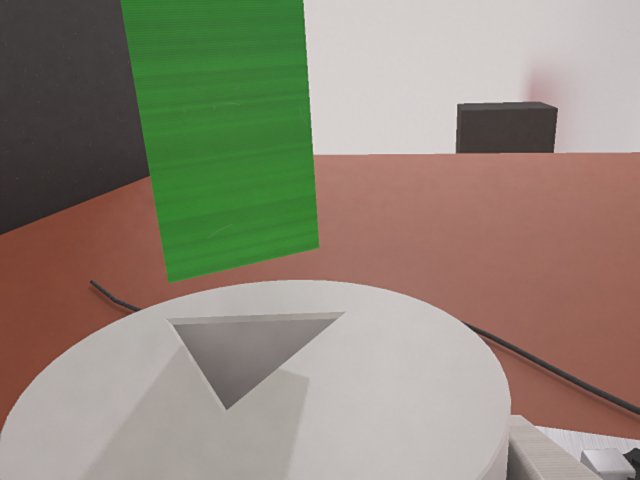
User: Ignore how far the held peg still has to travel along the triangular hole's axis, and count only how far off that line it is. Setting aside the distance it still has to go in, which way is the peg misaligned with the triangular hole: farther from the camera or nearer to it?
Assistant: Farther
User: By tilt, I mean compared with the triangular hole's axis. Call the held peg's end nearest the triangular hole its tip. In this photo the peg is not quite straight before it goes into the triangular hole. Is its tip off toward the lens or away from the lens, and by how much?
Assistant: Away from the lens, 2°
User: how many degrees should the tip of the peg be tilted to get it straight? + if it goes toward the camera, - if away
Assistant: +2°
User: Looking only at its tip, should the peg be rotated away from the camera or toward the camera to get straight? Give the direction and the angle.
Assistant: Toward the camera, 2°
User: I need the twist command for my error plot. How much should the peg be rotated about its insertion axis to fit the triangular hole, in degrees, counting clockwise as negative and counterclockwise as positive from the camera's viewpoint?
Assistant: 32°
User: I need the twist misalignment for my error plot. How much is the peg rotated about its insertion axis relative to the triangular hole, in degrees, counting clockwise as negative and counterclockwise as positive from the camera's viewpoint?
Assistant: -32°
